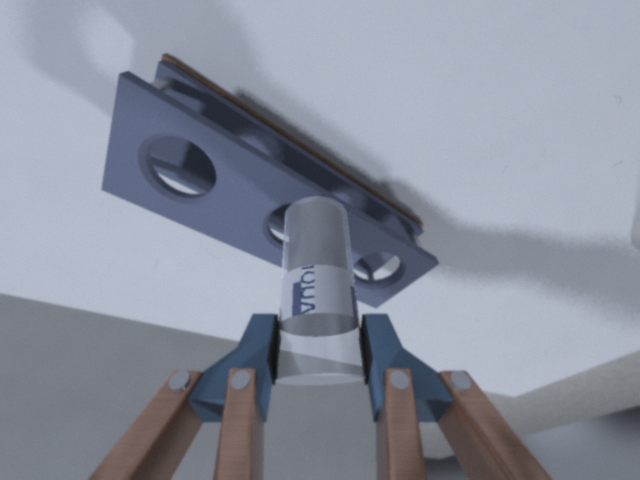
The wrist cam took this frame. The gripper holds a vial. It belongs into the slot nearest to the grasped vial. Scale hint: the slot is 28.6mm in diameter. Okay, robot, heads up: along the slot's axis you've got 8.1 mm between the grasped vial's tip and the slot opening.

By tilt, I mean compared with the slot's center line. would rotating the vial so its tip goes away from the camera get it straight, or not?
yes
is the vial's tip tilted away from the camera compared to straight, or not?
no
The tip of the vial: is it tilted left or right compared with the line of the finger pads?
Left
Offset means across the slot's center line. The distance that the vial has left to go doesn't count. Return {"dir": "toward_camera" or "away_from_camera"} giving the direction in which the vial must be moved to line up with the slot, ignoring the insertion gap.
{"dir": "away_from_camera"}
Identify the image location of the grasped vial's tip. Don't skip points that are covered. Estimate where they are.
[316, 216]
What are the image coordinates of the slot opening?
[294, 230]
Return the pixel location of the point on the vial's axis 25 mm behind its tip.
[317, 265]
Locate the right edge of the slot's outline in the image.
[323, 231]
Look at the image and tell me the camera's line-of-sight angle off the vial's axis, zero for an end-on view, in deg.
50
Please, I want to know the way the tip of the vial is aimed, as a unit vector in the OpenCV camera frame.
[-0.03, -0.82, 0.57]
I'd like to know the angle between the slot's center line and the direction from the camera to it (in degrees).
39
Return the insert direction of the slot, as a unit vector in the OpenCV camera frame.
[-0.01, -0.66, 0.75]
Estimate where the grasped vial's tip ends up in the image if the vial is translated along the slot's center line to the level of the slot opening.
[316, 205]
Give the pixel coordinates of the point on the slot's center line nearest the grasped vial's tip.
[293, 240]
